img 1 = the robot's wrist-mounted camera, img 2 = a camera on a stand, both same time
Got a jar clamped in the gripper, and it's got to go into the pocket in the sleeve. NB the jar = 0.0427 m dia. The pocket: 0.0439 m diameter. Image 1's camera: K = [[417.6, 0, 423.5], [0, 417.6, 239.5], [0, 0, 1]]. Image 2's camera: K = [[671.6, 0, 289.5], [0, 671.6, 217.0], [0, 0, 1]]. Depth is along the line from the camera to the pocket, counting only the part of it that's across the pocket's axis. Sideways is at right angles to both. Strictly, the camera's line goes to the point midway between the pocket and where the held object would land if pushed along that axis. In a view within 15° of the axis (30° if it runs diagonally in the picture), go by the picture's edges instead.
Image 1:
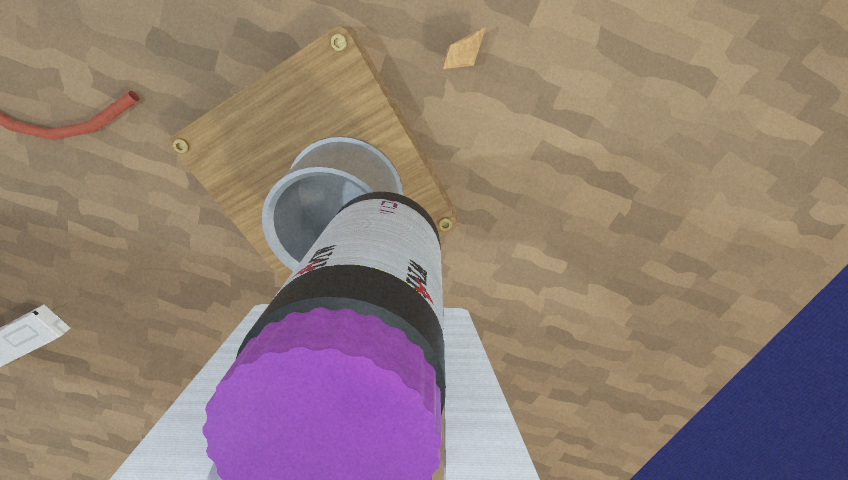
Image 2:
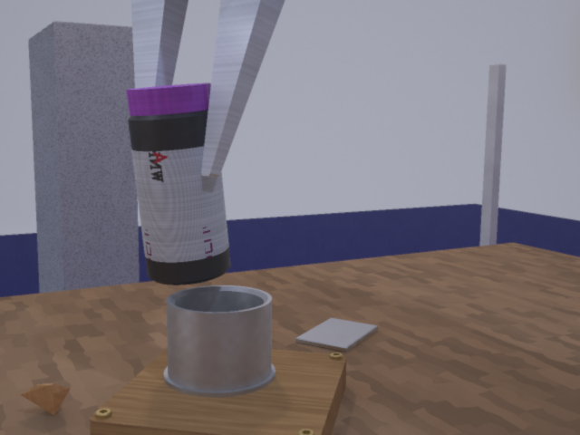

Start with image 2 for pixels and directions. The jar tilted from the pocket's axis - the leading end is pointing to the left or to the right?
Right

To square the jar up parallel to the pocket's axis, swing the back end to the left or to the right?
Right

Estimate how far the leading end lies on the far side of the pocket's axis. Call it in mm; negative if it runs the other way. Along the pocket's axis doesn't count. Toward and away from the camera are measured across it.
19.2

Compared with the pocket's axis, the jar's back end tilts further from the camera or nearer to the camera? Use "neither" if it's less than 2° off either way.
Nearer

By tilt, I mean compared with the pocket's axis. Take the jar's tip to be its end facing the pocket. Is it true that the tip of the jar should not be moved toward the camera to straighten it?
No
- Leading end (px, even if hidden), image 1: (384, 244)
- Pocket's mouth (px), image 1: (326, 229)
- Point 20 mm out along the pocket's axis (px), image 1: (313, 253)
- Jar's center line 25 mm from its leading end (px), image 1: (376, 272)
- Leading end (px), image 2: (189, 272)
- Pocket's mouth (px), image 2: (219, 298)
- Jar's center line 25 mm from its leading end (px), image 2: (184, 226)
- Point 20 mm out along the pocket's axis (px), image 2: (219, 258)
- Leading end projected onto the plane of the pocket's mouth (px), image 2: (190, 289)
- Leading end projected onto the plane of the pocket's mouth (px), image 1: (387, 234)
